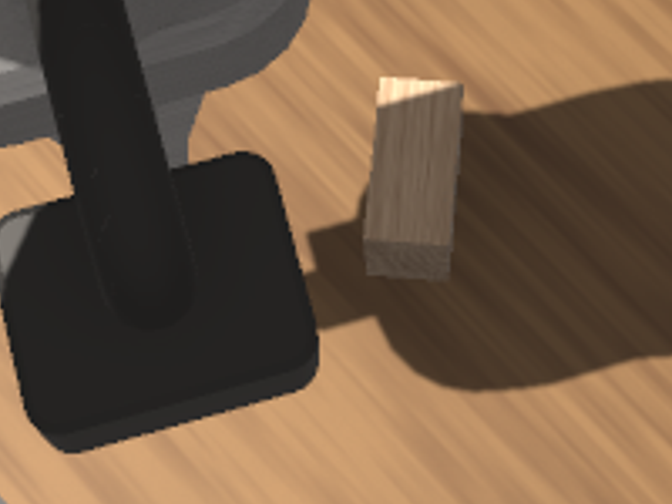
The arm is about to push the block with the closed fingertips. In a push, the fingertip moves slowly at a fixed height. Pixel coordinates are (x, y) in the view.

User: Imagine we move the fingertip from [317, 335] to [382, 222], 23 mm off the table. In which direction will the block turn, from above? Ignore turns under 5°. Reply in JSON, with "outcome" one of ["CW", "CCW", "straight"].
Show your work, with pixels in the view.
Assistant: In the view, it goes mostly up.
The center of mass is at [414, 179]. Projected to the push's height, it's at [414, 168].
The push's line passes through the center of mass.
Pushing up, through the center of mass, slides it with almost no turn.
Answer: {"outcome": "straight"}
